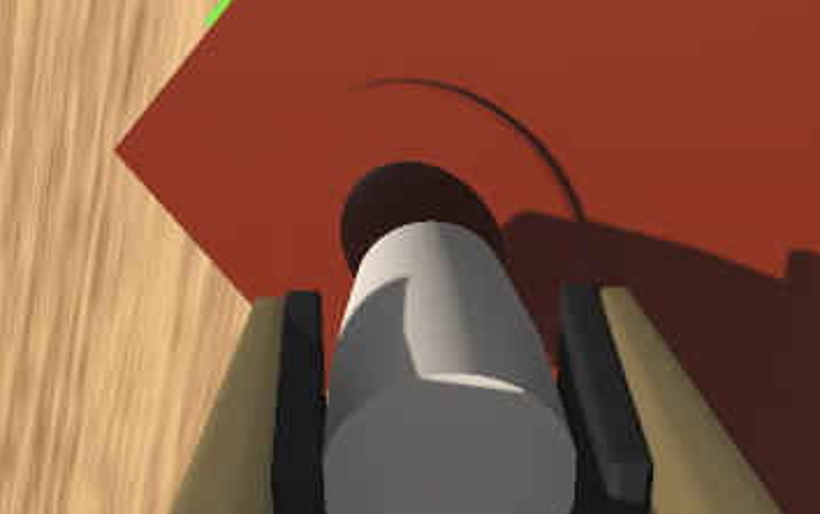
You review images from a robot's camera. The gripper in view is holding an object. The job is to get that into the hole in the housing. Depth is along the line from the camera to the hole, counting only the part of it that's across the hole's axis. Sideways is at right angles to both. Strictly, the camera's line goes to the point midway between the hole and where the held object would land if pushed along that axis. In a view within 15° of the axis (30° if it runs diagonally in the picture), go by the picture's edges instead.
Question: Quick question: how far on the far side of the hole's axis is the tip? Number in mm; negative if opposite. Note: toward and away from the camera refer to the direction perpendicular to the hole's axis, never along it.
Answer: -4.7

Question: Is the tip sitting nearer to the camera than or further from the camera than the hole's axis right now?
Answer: nearer

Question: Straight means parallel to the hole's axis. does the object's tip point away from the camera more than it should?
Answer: yes

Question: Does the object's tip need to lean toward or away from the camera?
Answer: It needs to lean toward the camera.

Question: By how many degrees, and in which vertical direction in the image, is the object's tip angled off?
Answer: 23.0° up

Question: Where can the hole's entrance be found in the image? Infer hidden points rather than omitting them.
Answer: [420, 248]

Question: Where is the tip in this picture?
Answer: [429, 287]

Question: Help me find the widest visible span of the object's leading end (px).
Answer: 147 px

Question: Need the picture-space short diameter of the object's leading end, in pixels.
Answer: 127 px

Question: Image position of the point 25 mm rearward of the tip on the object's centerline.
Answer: [449, 478]

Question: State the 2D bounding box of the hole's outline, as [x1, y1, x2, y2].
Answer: [340, 161, 505, 331]

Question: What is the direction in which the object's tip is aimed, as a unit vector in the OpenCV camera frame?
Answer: [-0.01, -0.46, 0.89]

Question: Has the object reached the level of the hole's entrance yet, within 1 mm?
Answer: no

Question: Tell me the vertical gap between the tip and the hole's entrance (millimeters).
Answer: 9.2 mm

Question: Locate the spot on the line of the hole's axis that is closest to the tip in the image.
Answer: [371, 291]

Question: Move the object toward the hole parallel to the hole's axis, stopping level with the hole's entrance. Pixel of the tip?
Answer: [476, 243]
